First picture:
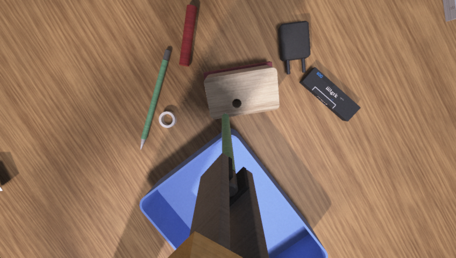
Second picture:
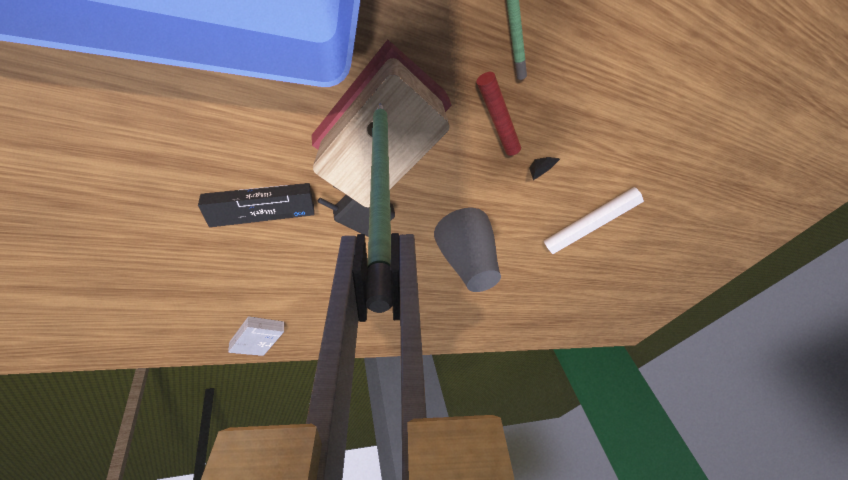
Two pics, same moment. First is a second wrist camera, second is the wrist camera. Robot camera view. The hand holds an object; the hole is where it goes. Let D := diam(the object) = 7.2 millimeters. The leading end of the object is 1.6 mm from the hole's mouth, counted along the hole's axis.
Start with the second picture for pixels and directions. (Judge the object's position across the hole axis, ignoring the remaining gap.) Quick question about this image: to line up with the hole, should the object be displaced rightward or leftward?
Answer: It should be displaced leftward.
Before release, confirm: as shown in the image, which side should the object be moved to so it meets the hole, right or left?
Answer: Left
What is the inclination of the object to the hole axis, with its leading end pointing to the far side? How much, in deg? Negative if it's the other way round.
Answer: -2
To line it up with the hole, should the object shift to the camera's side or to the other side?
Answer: the other side
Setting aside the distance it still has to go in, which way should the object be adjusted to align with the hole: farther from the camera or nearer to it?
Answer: Farther
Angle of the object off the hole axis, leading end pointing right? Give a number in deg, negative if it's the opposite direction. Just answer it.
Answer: -1
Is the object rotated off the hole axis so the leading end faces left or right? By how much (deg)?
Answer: Left, 1°
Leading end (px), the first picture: (225, 113)
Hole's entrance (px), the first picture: (236, 103)
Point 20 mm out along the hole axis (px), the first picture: (238, 108)
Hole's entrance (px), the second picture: (375, 130)
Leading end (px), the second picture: (380, 103)
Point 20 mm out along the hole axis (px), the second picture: (374, 145)
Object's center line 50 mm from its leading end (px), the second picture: (380, 148)
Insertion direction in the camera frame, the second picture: [-0.07, -0.62, 0.78]
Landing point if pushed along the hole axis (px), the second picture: (380, 102)
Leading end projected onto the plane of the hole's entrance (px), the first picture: (225, 112)
